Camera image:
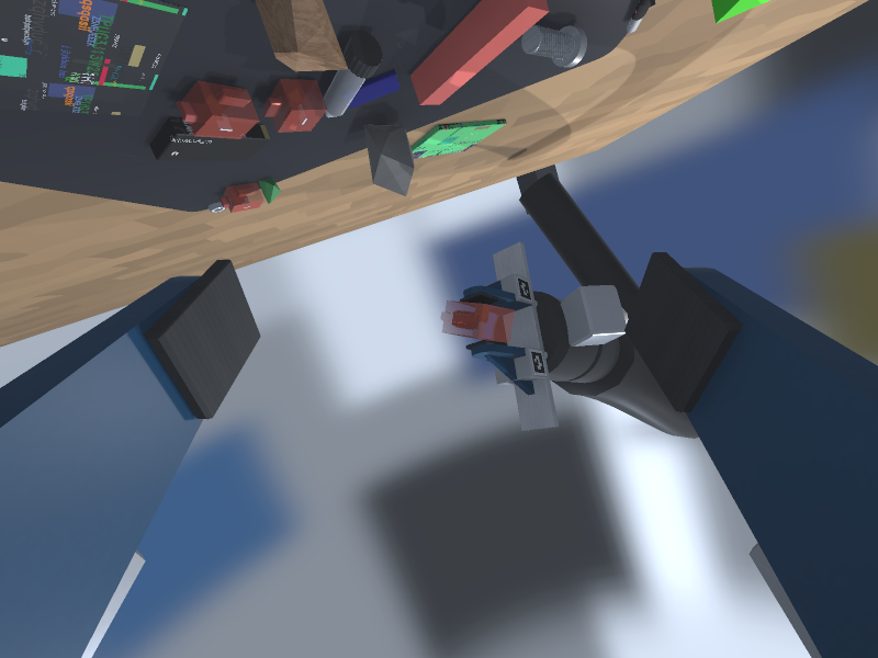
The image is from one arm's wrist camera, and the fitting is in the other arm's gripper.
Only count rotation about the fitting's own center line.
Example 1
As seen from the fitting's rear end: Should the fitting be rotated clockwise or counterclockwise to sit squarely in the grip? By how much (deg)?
clockwise, 23°
